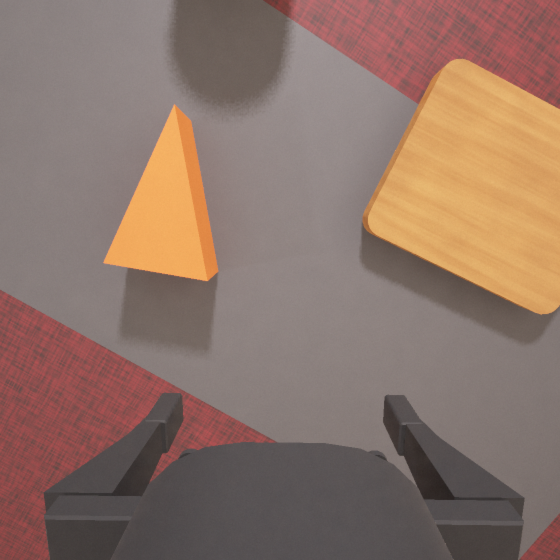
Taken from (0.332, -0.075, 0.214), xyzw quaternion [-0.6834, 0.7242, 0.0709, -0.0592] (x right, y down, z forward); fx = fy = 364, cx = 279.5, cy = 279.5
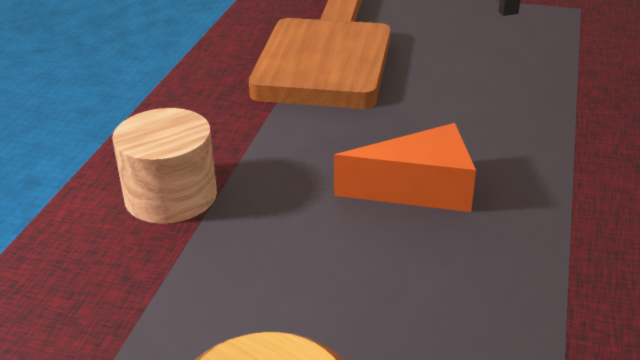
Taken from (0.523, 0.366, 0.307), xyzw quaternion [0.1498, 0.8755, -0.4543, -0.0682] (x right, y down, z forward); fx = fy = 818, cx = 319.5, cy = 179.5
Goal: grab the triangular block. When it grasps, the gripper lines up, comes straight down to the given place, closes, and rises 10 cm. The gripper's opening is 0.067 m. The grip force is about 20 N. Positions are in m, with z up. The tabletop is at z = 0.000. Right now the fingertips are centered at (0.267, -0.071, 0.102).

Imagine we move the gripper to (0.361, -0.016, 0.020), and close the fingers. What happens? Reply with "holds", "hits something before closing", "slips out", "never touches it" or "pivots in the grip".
holds

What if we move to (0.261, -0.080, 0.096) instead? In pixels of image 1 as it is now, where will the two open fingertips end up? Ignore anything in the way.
(216, 413) and (405, 415)

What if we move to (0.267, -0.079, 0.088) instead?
(214, 386) and (395, 387)
